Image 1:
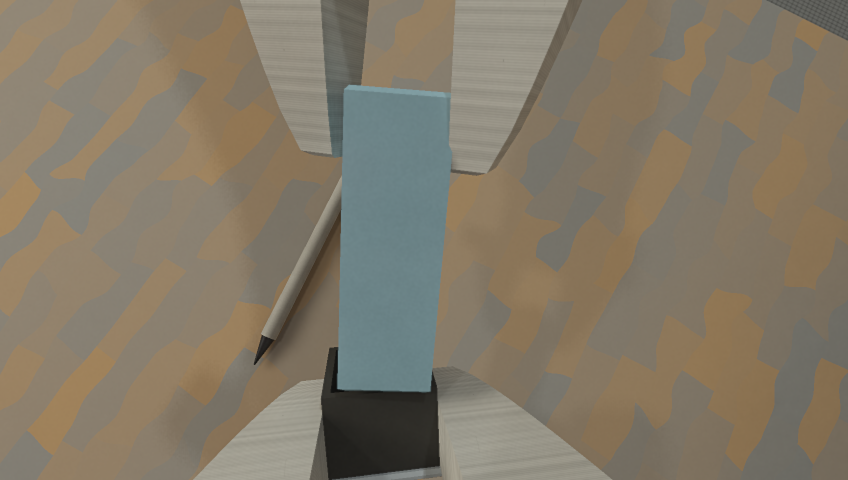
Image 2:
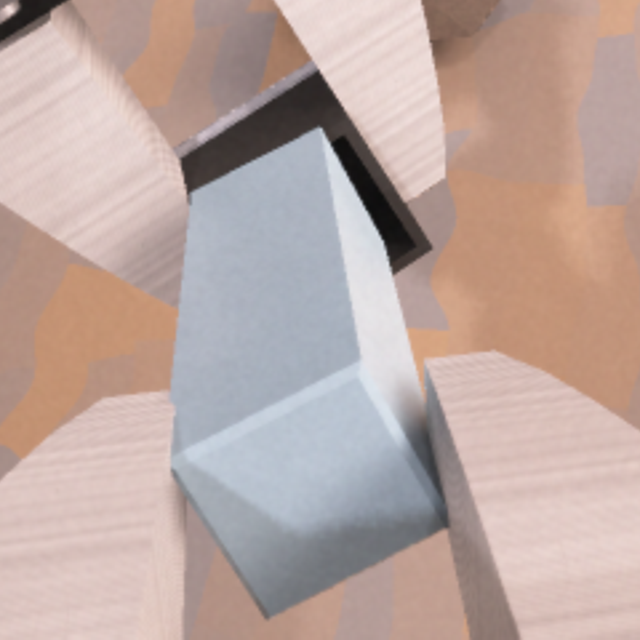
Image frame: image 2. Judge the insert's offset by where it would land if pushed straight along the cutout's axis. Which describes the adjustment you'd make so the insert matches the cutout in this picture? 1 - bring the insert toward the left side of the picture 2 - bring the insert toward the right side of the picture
2
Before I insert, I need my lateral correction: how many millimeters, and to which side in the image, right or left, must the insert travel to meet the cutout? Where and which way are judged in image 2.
3 mm, right
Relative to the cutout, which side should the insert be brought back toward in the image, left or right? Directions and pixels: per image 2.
Right
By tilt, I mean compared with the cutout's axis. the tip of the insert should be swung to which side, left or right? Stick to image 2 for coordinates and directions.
left
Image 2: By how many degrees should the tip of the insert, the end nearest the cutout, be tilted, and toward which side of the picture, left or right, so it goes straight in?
7° to the left
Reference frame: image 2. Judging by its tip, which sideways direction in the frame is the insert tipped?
Right
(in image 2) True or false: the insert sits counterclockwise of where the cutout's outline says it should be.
False.
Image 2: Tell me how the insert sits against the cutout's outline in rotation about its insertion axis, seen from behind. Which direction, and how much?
Clockwise, 4 degrees
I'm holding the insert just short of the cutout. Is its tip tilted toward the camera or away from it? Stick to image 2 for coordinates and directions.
Away from the camera.
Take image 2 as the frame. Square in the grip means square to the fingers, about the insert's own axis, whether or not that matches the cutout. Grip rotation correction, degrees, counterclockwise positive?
-23°
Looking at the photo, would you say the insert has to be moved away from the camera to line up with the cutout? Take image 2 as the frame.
Yes
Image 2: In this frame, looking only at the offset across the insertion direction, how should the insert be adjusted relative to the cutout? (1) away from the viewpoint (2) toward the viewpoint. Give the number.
1
